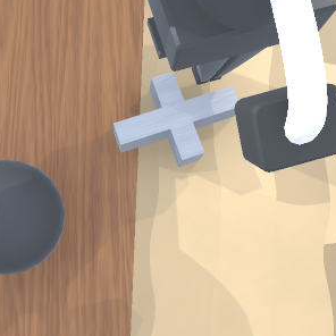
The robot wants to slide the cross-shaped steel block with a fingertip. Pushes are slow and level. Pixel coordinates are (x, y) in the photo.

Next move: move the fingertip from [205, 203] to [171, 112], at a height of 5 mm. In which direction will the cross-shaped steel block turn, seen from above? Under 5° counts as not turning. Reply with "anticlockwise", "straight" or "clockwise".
straight
